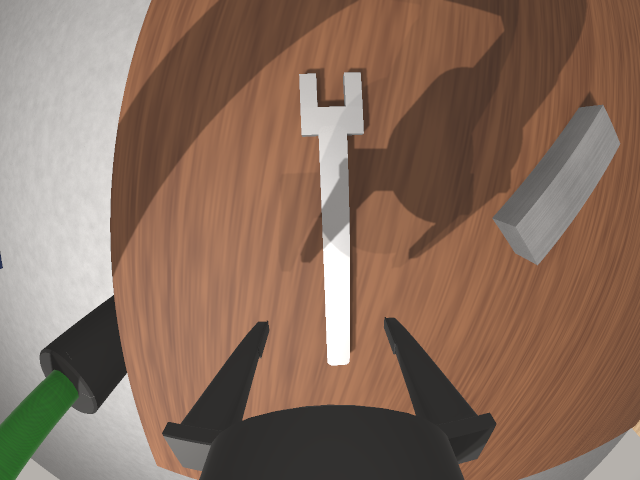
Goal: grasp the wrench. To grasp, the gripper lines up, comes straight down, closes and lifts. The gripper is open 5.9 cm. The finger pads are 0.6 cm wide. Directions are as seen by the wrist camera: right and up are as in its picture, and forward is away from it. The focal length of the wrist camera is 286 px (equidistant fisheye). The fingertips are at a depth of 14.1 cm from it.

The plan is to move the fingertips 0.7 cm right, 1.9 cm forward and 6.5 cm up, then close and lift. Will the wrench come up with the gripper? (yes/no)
yes

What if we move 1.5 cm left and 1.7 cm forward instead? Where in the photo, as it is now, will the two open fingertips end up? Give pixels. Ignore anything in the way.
(248, 315) and (350, 314)

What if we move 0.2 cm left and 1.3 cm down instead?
(266, 348) and (379, 345)

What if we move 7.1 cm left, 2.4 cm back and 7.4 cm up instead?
(124, 178) and (231, 165)

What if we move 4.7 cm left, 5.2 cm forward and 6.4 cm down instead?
(225, 380) and (301, 384)

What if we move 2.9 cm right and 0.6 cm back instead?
(325, 330) and (440, 322)

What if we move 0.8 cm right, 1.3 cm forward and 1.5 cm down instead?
(288, 343) and (391, 339)

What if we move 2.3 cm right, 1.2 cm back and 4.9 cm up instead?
(312, 228) and (437, 224)
